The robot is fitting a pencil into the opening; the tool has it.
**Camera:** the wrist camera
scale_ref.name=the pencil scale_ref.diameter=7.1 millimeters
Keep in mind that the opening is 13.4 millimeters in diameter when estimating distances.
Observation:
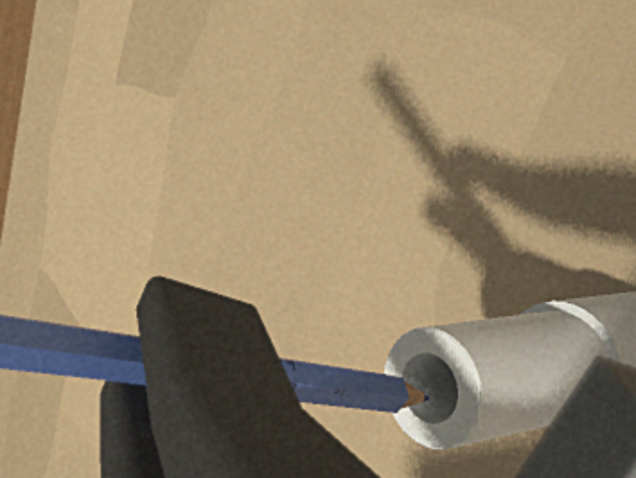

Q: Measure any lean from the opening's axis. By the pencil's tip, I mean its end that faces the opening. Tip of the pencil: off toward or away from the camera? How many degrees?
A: Away, 11°
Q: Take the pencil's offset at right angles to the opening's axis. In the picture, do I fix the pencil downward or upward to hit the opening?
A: Fix it upward in the picture.
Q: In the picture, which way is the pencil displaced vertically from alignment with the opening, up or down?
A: Down
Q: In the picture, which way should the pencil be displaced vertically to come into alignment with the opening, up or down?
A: Up
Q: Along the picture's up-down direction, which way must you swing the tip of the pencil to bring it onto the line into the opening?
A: Upward
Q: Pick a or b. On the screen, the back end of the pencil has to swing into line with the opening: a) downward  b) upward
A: a
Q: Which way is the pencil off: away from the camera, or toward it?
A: toward
